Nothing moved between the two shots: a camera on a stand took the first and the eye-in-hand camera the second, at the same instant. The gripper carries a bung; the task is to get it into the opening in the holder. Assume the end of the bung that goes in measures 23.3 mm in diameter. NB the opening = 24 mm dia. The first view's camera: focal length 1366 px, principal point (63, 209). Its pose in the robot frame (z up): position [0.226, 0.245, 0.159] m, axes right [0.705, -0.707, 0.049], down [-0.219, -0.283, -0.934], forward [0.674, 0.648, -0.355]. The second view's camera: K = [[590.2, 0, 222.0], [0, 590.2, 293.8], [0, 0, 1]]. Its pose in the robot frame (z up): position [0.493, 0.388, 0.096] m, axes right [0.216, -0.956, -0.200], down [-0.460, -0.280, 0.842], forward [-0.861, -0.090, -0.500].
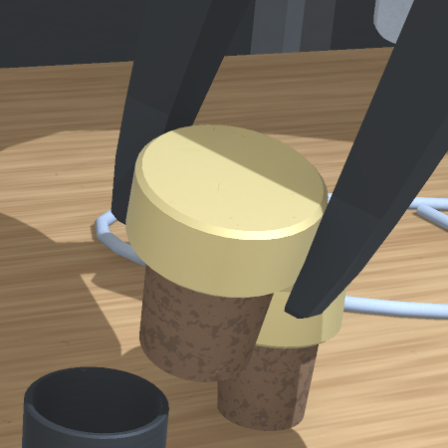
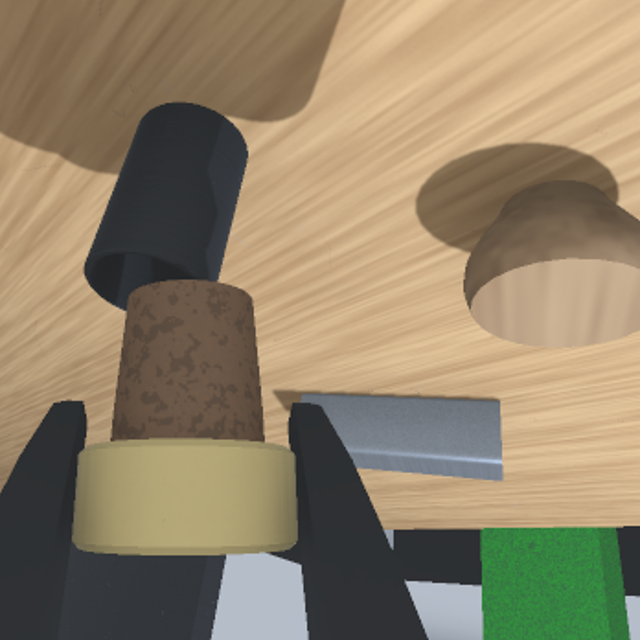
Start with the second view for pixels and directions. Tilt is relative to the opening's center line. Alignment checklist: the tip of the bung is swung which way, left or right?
left
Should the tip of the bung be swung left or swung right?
It should be swung right.
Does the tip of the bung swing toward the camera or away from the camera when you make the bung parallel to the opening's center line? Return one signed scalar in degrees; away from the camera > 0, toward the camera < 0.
9
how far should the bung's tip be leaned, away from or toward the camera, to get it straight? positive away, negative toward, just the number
+9°
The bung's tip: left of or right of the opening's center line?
Right
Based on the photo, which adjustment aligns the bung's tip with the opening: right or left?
Left
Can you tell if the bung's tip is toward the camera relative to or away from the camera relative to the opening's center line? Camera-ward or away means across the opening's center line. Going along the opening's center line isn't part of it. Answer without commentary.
Toward
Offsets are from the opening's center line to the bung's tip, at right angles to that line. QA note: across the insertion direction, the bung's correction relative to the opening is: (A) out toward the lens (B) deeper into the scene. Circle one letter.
B
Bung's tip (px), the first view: (195, 342)
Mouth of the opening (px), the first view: (96, 399)
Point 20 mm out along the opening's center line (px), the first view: (103, 299)
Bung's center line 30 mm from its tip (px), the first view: (224, 212)
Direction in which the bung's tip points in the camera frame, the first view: [-0.11, 0.80, 0.59]
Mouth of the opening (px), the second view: (147, 289)
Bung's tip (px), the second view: (190, 301)
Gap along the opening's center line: 9.2 mm
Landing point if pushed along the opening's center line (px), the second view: (202, 257)
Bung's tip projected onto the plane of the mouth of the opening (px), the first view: (191, 387)
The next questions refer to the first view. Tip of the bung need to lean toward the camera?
Yes
